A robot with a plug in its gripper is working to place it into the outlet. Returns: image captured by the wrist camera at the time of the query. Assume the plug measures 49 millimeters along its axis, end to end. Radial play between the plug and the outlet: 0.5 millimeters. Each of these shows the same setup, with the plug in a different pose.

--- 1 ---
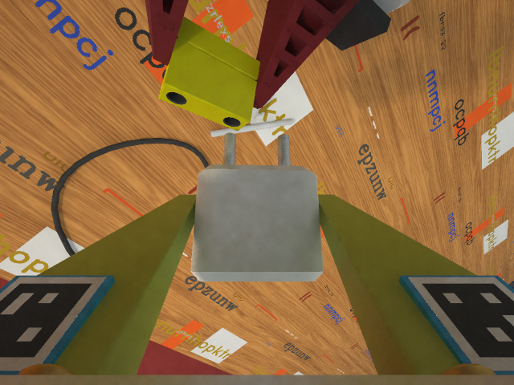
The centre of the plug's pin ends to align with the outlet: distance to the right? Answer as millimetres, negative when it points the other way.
-18.4
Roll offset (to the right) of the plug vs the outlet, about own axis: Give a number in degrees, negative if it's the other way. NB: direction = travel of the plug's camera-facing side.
-28.9
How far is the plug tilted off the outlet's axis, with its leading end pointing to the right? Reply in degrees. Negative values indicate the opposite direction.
-7.4
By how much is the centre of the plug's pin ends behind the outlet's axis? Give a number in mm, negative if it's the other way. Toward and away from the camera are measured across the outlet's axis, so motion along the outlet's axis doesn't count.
6.0
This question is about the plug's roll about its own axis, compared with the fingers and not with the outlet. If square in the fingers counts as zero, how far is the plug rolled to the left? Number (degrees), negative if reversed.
-2.9
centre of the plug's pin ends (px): (256, 135)
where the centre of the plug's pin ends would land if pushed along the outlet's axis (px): (257, 131)

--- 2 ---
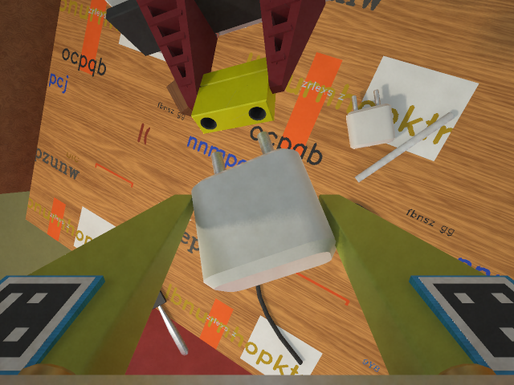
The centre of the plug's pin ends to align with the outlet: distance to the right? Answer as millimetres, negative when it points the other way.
-4.0
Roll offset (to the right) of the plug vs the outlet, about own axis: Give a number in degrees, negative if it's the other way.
-0.2
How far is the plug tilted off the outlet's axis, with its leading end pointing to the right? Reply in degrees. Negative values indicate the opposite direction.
-18.2
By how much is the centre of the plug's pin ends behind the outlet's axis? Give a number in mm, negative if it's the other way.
7.5
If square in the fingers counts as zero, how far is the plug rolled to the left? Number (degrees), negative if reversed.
18.5
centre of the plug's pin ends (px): (239, 144)
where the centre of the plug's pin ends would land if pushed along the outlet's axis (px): (240, 135)

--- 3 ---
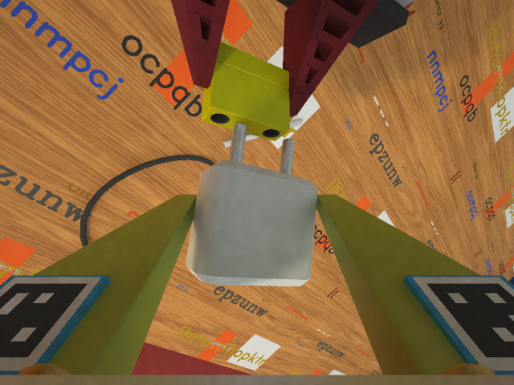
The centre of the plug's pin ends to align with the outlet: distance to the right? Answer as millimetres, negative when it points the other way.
-6.5
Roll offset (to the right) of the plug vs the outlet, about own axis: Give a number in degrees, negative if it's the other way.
-1.3
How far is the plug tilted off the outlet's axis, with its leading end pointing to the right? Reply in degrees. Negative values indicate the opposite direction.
5.8
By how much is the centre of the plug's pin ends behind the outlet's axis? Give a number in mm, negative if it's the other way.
2.5
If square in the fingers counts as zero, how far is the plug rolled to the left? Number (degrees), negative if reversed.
-26.6
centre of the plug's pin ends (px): (265, 132)
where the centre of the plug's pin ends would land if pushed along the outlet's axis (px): (265, 130)

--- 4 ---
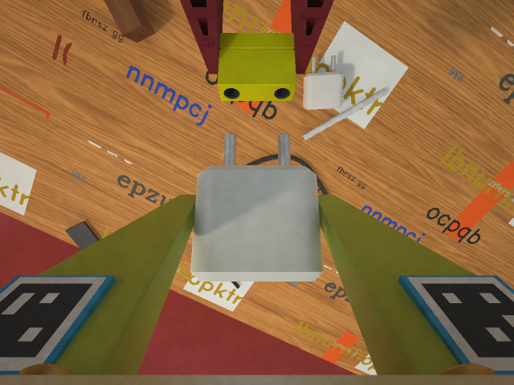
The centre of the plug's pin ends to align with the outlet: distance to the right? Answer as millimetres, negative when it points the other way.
0.0
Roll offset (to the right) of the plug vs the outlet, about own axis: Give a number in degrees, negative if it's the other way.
0.0
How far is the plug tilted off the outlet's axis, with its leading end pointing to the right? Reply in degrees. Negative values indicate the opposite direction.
0.0
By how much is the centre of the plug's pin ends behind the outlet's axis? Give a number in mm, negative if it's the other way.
0.0
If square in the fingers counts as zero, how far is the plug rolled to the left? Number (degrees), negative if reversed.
0.0
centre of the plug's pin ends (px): (256, 135)
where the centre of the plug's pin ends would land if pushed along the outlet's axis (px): (256, 93)

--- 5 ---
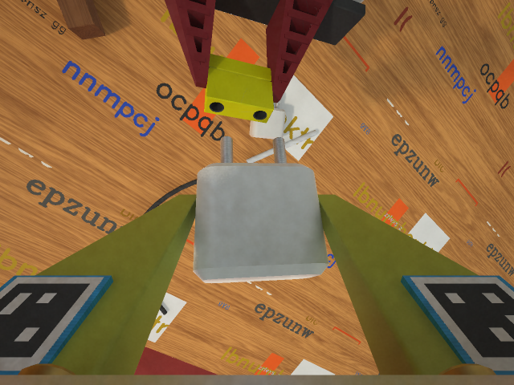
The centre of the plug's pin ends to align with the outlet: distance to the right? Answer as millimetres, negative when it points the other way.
-5.2
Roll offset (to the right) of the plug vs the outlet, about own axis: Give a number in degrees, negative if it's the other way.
-11.5
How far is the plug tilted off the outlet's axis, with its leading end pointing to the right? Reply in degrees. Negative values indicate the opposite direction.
-1.1
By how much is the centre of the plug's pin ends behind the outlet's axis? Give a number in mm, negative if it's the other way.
-8.3
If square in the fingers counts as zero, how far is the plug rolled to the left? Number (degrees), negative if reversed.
-6.2
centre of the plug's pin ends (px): (252, 139)
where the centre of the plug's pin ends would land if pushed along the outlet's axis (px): (251, 97)

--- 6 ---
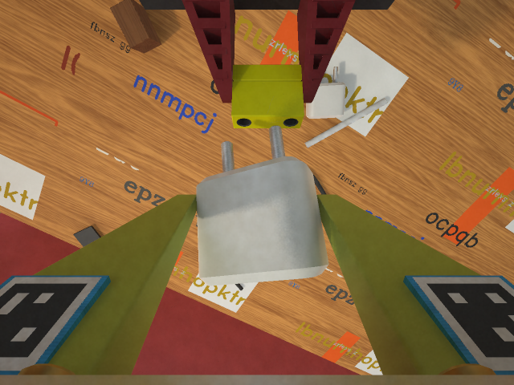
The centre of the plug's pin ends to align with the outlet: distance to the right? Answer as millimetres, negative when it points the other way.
6.7
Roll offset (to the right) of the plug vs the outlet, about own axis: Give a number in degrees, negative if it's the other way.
-23.9
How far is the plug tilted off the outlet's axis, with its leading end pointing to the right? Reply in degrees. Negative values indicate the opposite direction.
-5.8
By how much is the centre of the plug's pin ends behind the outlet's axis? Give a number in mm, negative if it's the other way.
-9.9
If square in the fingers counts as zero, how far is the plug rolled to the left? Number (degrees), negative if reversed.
23.9
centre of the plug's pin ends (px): (249, 135)
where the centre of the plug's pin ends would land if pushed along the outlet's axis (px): (250, 107)

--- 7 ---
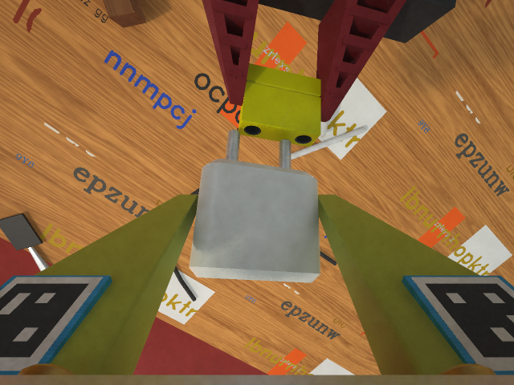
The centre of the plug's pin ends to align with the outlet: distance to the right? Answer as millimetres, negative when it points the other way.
6.4
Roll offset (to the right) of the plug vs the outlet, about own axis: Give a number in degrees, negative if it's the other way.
2.7
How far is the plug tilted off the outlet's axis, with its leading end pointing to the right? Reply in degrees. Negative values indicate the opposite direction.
-1.7
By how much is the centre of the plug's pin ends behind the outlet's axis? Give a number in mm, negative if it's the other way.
-0.1
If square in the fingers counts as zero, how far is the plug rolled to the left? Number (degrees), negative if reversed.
-14.4
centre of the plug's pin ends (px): (260, 136)
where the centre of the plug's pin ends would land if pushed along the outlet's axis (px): (260, 133)
